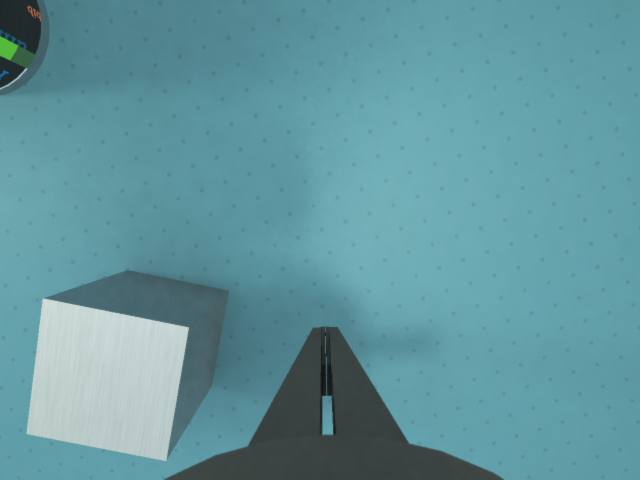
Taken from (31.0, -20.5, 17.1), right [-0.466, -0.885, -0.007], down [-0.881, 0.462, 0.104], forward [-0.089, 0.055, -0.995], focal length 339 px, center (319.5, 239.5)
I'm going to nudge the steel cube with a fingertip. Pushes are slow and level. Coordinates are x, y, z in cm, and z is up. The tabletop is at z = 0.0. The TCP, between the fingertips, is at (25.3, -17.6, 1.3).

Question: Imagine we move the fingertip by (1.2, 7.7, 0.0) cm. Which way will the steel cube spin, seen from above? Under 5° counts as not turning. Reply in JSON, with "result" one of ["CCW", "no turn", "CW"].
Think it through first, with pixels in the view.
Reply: The push goes from (325, 338) to (175, 388).
In the view, it goes mostly left.
The center of mass is at (143, 350). Projected to the push's height, it's at (158, 338).
The push's line passes below the center of mass.
Pushing left, below the center of mass, turns it clockwise.
Answer: {"result": "CW"}

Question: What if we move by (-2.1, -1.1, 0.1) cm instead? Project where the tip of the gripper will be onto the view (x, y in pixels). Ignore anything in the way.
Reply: (365, 367)
